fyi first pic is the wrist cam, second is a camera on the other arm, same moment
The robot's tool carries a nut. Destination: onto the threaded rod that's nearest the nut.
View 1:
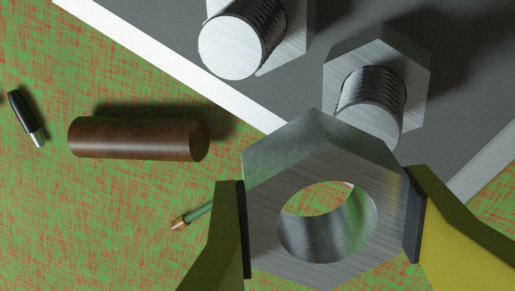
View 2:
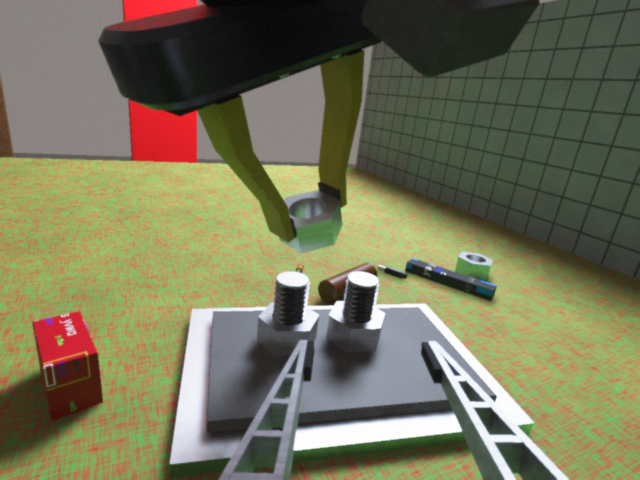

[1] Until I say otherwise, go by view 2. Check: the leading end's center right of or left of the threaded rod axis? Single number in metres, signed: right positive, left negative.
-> 0.010
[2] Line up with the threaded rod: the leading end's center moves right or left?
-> left
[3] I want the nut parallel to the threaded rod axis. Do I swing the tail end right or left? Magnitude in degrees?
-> right, 13°
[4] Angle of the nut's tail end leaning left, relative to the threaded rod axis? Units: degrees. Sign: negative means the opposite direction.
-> 13
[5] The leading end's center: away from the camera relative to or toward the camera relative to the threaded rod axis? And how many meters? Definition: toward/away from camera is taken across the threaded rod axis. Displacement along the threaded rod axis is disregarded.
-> away, 0.006 m
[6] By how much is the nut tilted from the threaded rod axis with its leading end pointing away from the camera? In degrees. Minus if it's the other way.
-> 17
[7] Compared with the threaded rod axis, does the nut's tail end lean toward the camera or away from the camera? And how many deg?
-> toward, 17°
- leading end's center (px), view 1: [312, 180]
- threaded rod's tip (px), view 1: [364, 133]
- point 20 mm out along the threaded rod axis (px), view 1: [357, 166]
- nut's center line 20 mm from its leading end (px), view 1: [327, 223]
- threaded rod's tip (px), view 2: [292, 278]
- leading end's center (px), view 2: [311, 232]
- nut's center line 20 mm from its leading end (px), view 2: [307, 208]
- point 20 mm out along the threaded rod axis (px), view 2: [295, 252]
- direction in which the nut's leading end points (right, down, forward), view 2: [0.12, 0.79, 0.60]
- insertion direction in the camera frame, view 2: [-0.11, 0.93, 0.35]
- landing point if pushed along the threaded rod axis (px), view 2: [306, 276]
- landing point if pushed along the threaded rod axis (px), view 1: [331, 124]
